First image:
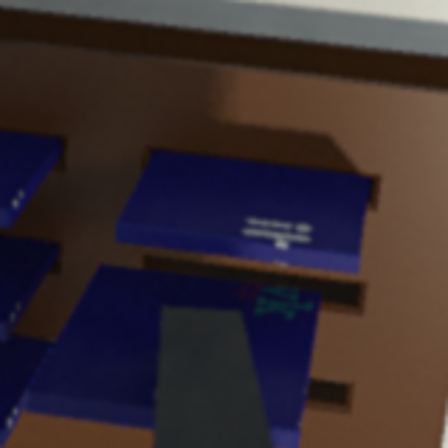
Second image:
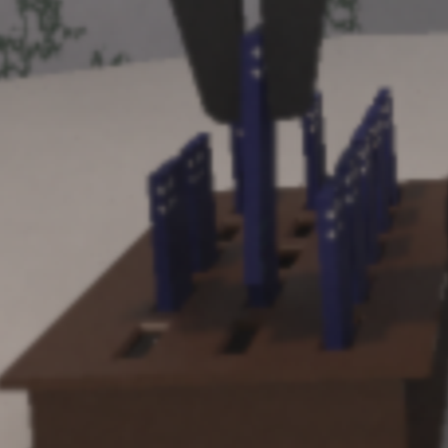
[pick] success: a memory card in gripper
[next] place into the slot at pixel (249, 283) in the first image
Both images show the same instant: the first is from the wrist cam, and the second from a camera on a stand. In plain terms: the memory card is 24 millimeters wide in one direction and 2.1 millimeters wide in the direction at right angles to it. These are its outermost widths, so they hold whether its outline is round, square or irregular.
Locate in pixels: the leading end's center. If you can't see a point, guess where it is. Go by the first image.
(209, 286)
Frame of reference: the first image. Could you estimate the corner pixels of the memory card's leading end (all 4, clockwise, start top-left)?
(100, 262), (322, 291), (320, 309), (99, 280)
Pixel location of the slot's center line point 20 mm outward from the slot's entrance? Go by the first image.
(224, 367)
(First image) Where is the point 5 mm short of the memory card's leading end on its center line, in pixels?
(203, 303)
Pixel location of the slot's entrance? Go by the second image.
(240, 336)
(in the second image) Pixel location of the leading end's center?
(261, 270)
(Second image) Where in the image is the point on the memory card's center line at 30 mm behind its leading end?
(259, 43)
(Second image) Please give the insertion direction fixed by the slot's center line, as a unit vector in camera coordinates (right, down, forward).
[0.08, 0.99, 0.07]
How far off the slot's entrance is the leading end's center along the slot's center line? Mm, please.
8 mm
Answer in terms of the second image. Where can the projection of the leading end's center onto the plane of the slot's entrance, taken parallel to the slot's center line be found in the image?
(265, 330)
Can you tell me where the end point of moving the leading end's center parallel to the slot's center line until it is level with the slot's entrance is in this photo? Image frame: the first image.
(220, 255)
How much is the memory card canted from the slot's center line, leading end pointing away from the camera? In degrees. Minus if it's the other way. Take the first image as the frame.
4
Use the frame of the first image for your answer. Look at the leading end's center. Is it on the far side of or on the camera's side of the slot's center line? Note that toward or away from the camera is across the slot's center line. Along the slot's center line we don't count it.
Camera's side
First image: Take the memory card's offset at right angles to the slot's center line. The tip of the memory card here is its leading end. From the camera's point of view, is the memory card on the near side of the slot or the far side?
The near side.
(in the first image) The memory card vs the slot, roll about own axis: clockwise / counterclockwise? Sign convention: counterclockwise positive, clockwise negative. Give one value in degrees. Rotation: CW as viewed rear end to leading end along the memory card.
0
